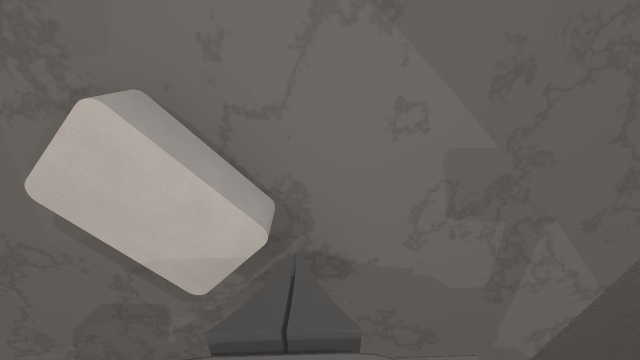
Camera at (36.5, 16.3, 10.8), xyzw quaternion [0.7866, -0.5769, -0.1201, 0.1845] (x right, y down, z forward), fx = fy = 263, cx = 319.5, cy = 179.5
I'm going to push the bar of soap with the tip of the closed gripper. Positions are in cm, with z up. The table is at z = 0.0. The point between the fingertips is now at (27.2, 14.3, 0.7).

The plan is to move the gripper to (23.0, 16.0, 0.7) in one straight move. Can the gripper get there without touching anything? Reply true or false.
true

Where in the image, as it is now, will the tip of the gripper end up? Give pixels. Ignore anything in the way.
(246, 313)

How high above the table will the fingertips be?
0.7 cm
